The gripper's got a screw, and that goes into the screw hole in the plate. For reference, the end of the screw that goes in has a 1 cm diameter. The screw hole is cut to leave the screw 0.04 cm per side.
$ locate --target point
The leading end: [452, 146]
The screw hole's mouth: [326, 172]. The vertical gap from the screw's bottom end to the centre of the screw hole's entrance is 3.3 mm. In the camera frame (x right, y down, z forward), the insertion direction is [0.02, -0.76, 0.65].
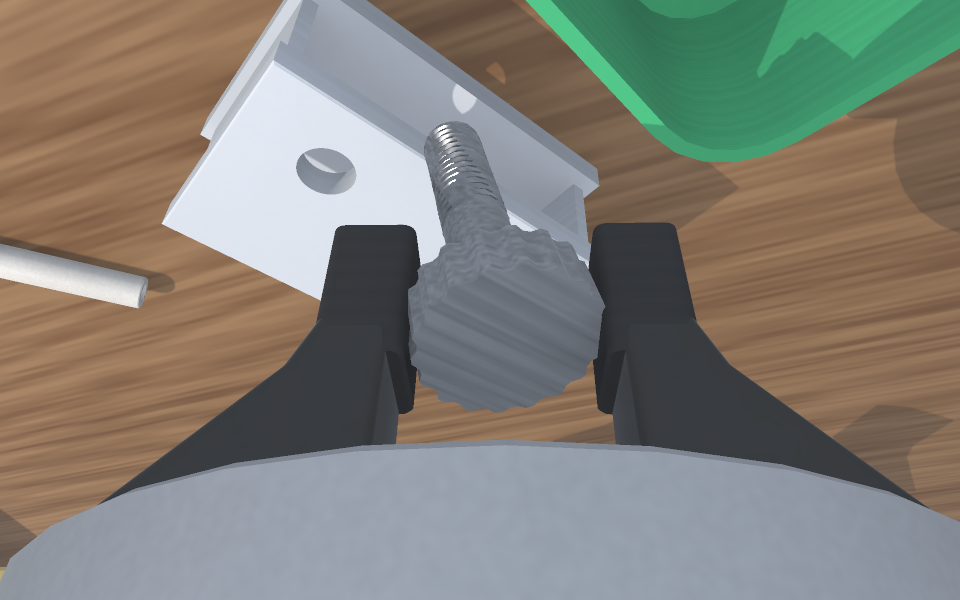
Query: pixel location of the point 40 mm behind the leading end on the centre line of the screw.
[496, 297]

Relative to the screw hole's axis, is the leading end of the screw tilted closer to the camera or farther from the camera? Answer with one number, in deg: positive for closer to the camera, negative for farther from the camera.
-11

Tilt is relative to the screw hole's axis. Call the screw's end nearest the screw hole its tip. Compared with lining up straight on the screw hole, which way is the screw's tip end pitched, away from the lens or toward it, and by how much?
Away from the lens, 11°

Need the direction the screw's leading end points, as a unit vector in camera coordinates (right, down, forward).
[-0.17, -0.64, 0.75]

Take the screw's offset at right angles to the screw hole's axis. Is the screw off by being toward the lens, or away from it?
Toward the lens, 13.4 mm.

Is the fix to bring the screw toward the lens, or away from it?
Away from the lens, 13.4 mm.

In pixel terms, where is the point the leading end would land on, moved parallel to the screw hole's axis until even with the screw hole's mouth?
[453, 134]

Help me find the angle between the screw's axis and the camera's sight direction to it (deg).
29°

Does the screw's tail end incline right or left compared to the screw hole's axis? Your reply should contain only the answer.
right

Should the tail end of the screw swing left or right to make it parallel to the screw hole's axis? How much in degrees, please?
left, 9°

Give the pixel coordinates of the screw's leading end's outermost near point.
[457, 120]

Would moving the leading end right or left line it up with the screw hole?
left

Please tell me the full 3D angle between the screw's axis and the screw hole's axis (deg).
14°
